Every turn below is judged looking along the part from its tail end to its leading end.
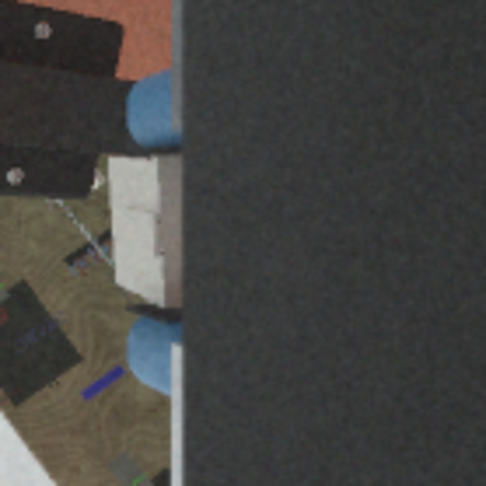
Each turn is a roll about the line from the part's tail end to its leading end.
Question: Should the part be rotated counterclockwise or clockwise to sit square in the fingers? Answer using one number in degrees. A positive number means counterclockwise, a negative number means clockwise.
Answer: -6
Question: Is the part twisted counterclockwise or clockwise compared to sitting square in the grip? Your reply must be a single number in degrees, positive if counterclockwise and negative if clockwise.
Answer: +6
